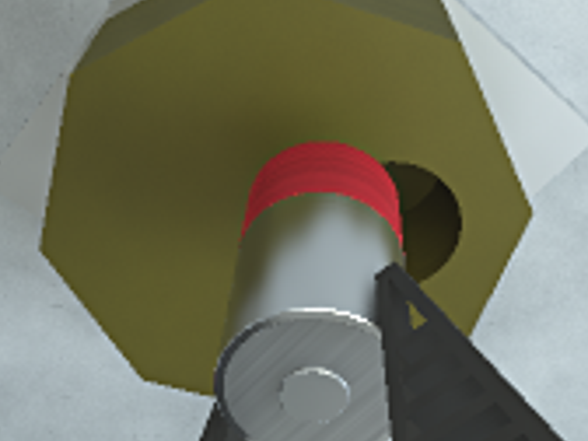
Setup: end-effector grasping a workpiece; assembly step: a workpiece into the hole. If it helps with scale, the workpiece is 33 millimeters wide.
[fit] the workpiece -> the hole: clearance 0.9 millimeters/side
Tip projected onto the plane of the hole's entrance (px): [322, 185]
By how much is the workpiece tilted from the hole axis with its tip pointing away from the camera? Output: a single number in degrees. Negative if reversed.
-1
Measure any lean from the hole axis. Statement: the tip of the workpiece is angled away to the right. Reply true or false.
true
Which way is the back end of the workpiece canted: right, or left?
It's canted left.
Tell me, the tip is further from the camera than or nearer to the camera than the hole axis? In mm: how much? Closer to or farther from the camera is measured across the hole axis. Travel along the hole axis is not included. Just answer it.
Nearer, 13.1 mm
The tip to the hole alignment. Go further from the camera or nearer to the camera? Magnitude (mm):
Further, 13.1 mm
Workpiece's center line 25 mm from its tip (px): [320, 272]
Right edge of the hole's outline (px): [461, 221]
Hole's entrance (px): [388, 229]
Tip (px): [323, 209]
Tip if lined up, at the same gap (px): [392, 254]
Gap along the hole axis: 12.0 mm
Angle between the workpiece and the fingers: 2°
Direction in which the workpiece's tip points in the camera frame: [0.04, -0.57, 0.82]
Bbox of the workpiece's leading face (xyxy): [248, 140, 398, 272]
